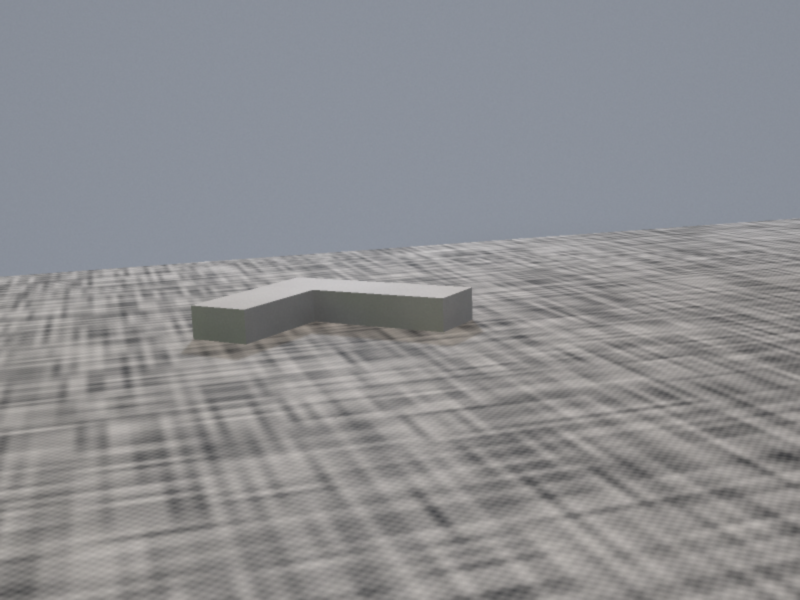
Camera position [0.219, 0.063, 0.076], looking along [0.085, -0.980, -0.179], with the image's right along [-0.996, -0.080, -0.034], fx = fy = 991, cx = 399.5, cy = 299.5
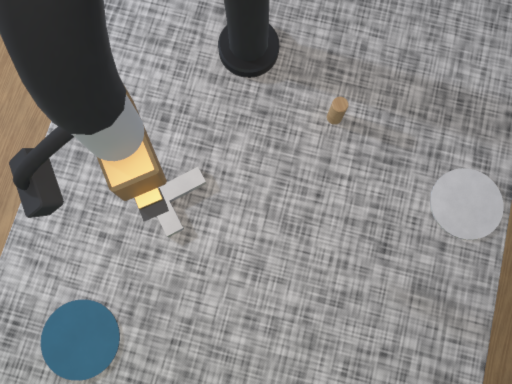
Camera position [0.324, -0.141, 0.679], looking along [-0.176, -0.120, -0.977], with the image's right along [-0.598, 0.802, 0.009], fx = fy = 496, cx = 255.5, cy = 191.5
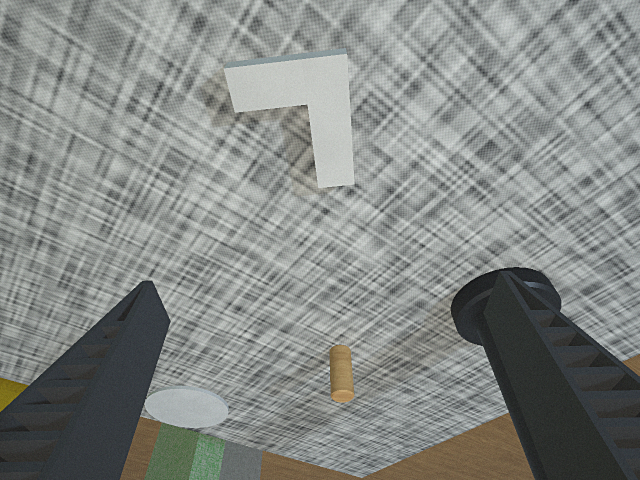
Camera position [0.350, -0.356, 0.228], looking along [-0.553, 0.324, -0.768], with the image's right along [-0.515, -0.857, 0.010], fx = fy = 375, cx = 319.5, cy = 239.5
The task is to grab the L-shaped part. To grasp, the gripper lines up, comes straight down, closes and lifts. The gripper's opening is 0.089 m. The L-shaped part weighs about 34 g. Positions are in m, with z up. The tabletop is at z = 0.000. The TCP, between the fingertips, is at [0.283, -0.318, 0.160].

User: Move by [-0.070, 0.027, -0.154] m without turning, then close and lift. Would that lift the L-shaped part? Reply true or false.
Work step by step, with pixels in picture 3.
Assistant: Open fingertips: [275, 205] and [400, 201]
Their height above the table: 0.007 m
Way in: clear.
Between the pads: nothing. They close 0.009 m to the side of it.
Answer: false
